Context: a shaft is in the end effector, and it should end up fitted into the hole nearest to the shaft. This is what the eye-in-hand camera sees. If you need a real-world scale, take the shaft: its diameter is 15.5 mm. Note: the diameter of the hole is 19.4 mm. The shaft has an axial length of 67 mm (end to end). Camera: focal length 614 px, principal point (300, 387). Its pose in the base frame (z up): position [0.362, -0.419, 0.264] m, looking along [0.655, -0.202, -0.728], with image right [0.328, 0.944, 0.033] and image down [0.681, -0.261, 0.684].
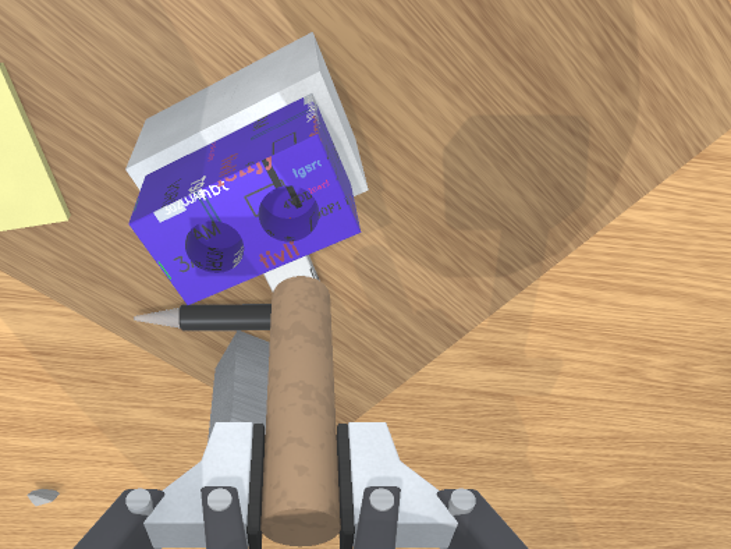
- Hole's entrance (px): (288, 214)
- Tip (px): (301, 298)
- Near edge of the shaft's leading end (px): (300, 275)
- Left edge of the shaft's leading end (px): (272, 299)
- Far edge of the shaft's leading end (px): (302, 320)
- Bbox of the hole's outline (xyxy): [258, 185, 319, 241]
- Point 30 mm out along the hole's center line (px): (290, 265)
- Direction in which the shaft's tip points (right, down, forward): [0.00, -0.76, 0.65]
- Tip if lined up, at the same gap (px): (292, 295)
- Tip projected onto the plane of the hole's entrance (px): (296, 217)
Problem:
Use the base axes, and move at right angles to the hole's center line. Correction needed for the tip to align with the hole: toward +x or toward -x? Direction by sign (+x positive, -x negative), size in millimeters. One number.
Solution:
-1.7
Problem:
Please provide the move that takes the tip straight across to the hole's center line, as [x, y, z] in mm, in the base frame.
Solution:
[-1.7, -1.9, 0.0]
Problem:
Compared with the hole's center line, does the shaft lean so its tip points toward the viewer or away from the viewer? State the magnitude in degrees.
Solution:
6.2° toward
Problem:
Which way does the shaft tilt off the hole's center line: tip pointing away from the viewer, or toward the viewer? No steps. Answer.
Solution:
Toward
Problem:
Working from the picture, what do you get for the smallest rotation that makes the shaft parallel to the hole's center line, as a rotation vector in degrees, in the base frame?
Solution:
[-4, -5, 0]
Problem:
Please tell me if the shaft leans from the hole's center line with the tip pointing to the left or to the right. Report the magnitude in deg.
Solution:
2.2° right
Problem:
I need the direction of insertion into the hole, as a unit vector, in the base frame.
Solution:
[0.00, 0.00, -1.00]
